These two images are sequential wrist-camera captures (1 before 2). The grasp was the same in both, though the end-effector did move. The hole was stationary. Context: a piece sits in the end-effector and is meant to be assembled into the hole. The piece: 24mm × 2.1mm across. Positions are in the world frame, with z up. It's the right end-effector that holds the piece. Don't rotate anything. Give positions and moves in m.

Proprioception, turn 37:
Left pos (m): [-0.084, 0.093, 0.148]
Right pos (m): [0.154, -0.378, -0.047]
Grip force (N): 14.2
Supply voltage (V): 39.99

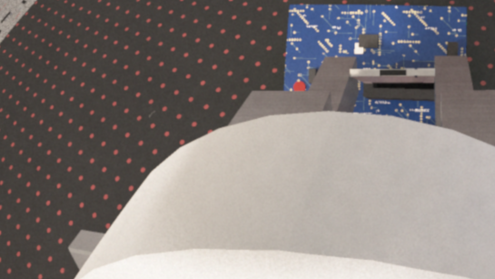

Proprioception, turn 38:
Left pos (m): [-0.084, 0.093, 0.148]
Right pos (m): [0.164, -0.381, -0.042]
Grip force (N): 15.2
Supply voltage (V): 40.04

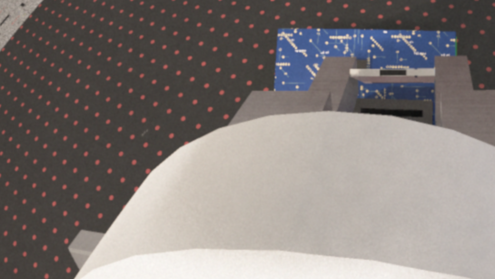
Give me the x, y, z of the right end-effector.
[0.164, -0.381, -0.042]
